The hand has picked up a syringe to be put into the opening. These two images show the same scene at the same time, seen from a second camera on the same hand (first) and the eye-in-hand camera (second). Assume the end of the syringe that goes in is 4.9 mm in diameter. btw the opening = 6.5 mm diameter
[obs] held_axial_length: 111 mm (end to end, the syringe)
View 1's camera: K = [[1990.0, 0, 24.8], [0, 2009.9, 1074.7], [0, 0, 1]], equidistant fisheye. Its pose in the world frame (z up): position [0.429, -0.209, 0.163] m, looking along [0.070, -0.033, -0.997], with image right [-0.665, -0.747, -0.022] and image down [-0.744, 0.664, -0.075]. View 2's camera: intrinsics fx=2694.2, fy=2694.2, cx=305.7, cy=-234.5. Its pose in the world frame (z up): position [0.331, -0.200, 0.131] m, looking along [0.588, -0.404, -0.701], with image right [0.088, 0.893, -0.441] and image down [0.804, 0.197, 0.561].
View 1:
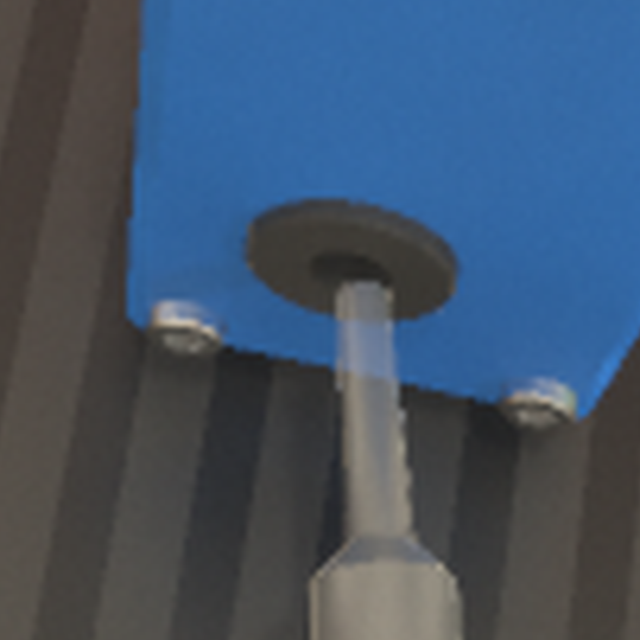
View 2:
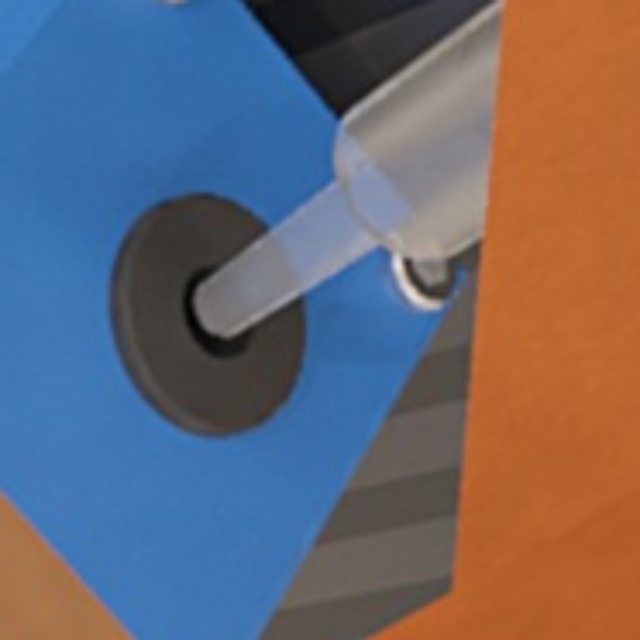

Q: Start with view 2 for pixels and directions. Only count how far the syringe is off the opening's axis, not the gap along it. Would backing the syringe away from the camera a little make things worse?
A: No

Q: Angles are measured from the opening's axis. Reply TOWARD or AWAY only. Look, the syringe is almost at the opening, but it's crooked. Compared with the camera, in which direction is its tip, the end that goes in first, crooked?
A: AWAY

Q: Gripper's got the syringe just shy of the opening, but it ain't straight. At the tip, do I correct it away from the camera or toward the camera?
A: Toward

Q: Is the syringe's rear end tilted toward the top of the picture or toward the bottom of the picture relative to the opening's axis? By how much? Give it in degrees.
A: Up, 11 deg
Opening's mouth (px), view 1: (349, 273)
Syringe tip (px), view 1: (362, 292)
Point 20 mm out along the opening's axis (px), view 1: (307, 514)
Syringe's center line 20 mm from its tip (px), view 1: (380, 544)
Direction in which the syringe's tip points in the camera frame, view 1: [-0.02, -1.00, 0.07]
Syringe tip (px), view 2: (220, 307)
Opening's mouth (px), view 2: (220, 310)
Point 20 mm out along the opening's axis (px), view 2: (425, 250)
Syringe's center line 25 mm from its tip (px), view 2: (427, 164)
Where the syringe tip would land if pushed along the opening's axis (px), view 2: (200, 313)
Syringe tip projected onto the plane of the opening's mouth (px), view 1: (366, 268)
